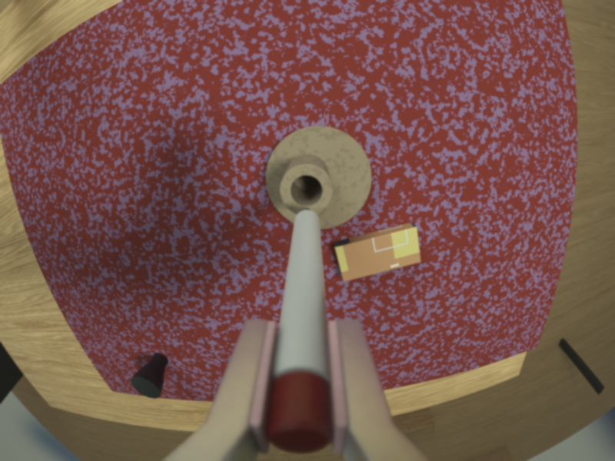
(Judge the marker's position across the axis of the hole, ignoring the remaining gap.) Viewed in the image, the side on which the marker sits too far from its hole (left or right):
Right
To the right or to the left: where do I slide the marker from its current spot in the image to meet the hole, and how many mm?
To the left, 0.9 mm
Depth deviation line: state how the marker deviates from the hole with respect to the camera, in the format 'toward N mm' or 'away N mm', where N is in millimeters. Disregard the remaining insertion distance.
away 9.0 mm
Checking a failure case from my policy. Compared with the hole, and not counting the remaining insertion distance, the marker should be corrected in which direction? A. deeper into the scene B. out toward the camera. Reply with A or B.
B
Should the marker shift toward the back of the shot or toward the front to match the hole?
Toward the front
